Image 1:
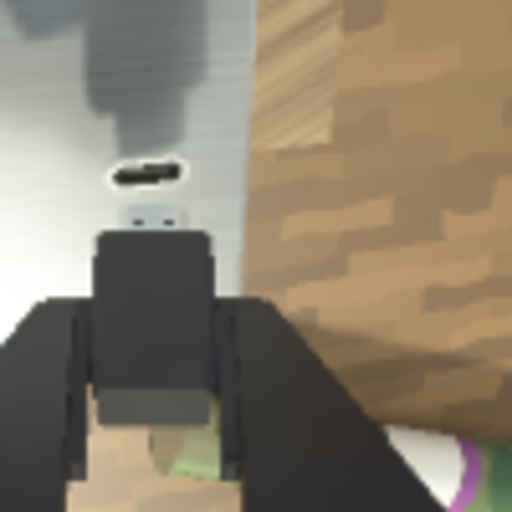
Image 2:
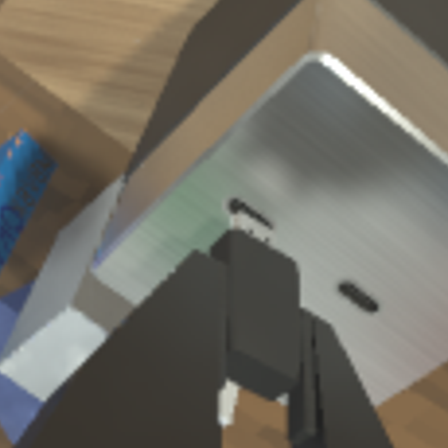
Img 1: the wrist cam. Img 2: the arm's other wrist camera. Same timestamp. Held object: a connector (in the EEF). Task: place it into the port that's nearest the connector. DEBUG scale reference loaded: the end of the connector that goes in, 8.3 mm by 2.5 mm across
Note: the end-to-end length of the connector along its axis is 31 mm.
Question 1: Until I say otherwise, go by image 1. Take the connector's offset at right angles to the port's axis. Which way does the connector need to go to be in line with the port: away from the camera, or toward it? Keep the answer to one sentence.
It needs to go toward the camera.

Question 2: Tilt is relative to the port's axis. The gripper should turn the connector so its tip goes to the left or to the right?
So the tip goes to the left.

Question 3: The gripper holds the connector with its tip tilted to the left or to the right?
The tip is tilted to the right.

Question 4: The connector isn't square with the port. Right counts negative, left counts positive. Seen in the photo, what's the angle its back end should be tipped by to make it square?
-10°
